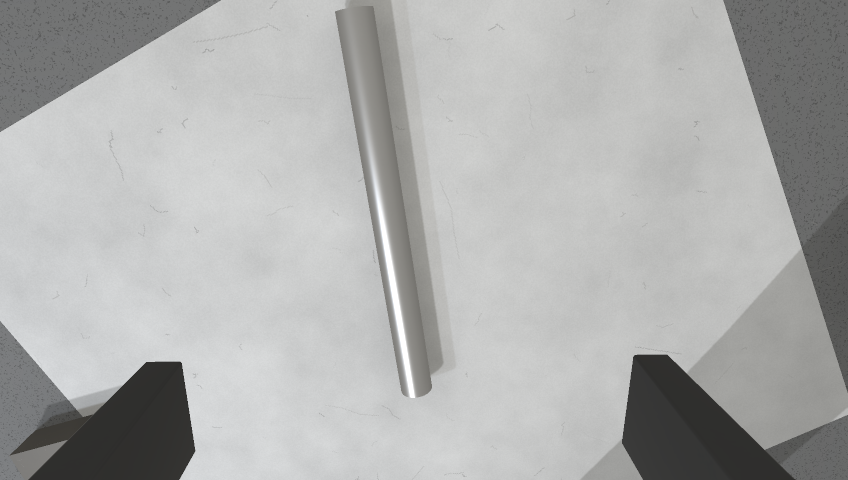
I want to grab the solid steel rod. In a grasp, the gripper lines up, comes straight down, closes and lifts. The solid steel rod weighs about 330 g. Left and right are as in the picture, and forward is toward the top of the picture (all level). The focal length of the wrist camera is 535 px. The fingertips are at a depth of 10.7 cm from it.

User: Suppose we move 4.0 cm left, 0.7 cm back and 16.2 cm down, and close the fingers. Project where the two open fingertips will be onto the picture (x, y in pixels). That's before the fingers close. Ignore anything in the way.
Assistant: [236, 221] and [417, 220]

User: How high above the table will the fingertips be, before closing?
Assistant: 0.7 cm

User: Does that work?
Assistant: Yes.
